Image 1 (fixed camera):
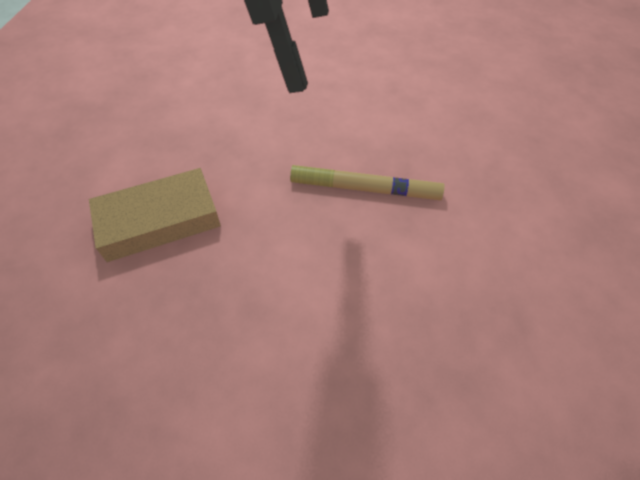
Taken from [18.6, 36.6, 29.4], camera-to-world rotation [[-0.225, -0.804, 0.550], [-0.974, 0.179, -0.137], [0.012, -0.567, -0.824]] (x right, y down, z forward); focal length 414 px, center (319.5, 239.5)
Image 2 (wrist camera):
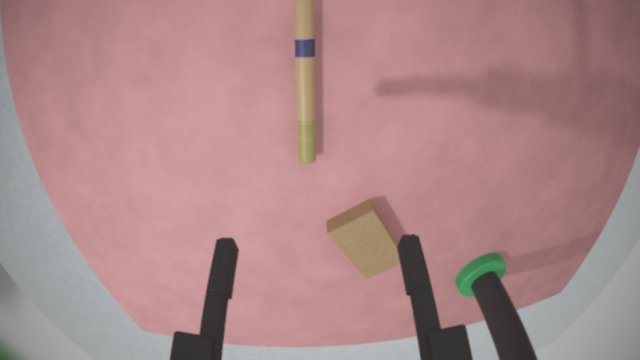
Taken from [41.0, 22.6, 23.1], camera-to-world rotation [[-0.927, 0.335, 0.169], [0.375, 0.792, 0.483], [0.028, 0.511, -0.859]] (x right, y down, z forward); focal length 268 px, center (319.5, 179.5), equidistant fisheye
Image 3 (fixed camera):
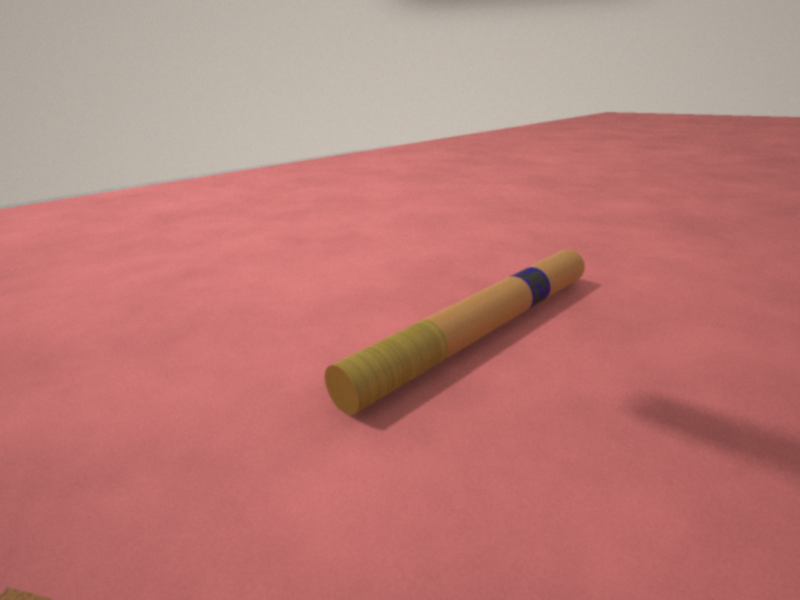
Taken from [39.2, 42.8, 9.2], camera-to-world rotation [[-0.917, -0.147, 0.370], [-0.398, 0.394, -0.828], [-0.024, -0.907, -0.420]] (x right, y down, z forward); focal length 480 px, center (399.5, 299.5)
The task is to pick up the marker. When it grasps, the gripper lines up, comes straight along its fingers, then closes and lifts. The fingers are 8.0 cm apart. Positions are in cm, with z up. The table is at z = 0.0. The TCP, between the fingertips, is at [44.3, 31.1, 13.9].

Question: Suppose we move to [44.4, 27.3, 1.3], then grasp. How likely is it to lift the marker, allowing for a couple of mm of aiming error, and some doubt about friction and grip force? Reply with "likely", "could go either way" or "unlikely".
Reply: could go either way

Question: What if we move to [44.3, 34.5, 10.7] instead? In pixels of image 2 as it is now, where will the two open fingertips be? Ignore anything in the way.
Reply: [275, 244] and [396, 241]

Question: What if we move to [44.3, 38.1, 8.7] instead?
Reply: [299, 256] and [398, 252]

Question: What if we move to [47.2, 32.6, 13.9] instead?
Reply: [209, 272] and [351, 274]

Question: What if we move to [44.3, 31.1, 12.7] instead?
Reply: [241, 227] and [393, 225]

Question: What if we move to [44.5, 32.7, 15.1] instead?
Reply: [244, 283] and [405, 279]

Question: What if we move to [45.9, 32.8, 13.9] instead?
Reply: [230, 271] and [376, 270]

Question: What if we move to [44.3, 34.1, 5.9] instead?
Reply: [279, 198] and [380, 196]

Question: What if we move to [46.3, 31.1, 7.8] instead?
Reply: [232, 189] and [347, 188]
